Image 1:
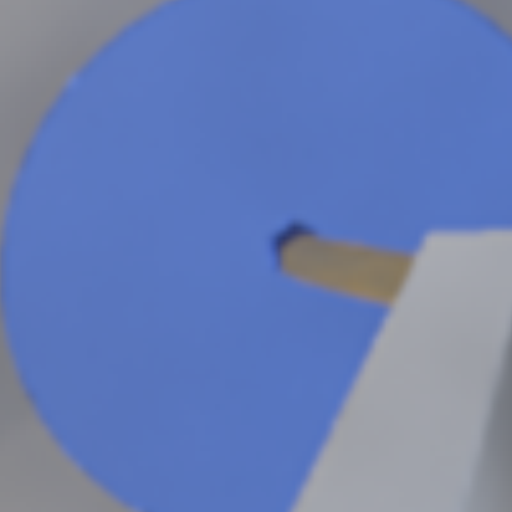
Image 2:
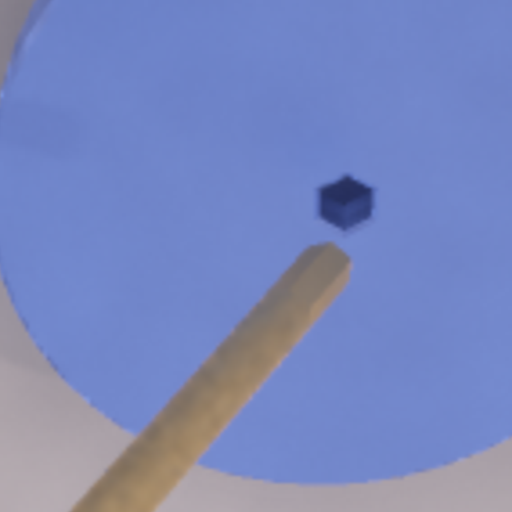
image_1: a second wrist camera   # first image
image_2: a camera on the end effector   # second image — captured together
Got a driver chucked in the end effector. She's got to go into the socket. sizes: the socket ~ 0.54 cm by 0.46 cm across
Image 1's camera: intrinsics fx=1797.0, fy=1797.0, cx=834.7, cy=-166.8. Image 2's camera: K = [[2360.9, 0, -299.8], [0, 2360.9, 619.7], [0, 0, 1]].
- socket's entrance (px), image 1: (294, 248)
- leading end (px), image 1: (301, 258)
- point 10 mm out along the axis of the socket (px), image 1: (287, 263)
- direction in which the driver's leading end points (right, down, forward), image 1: [-0.56, 0.12, 0.82]
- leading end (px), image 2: (328, 263)
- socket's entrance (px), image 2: (345, 205)
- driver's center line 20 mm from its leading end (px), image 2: (235, 370)
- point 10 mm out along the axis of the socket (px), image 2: (347, 256)
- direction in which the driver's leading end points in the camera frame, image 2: [0.55, -0.53, 0.65]
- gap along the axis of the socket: 10.7 mm
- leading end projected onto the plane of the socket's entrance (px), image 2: (327, 209)
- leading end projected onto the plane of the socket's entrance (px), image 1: (309, 242)

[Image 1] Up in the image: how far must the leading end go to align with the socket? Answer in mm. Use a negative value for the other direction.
-0.6

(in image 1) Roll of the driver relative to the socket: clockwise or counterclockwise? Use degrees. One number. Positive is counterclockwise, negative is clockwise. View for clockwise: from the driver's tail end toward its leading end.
-6

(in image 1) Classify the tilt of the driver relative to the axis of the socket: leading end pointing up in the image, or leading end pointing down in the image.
down

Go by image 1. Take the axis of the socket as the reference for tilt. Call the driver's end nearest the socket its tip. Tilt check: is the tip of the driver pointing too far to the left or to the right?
left

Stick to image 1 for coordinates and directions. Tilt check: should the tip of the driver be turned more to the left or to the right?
right

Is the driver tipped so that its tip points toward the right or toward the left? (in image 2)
Its tip points toward the right.

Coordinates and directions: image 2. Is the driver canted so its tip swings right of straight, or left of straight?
Right

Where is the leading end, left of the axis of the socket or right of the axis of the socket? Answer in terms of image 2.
left

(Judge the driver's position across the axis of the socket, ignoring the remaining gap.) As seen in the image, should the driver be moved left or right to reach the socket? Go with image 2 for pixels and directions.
Right
